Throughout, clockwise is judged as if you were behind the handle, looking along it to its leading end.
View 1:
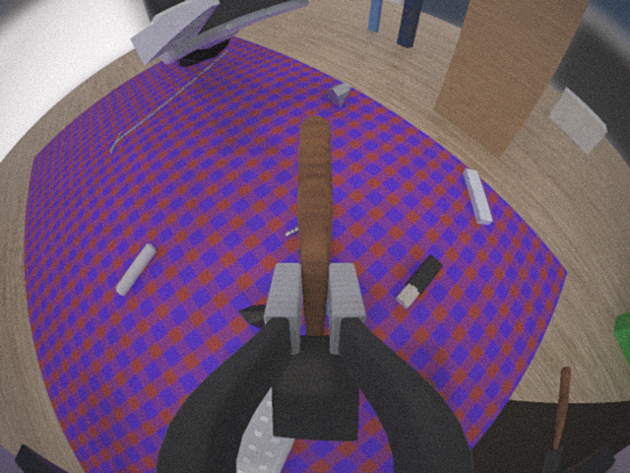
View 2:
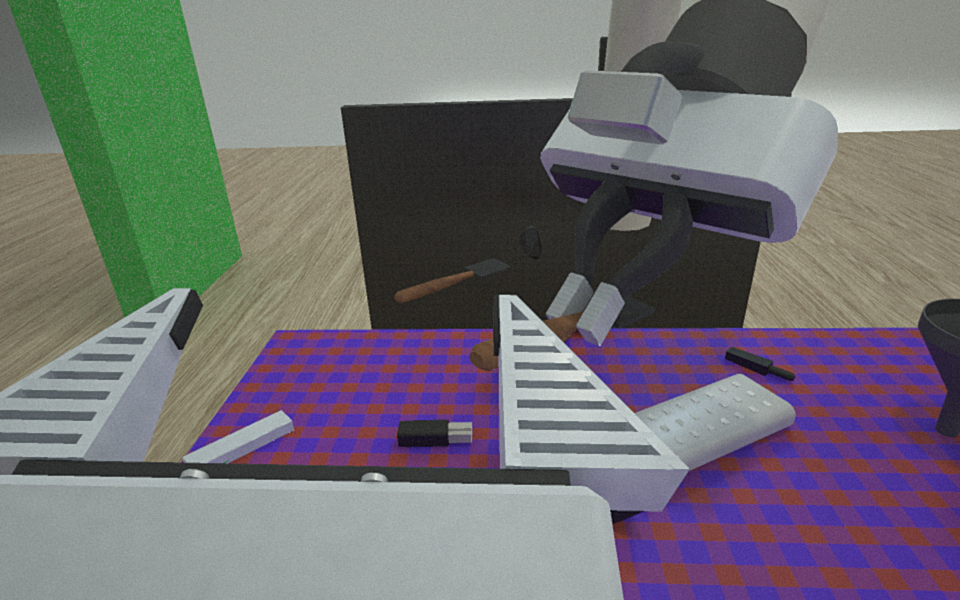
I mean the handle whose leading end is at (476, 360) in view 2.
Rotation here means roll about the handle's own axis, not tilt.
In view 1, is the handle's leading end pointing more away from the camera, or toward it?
away
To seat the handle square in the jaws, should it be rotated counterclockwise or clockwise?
clockwise
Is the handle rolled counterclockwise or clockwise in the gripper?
counterclockwise
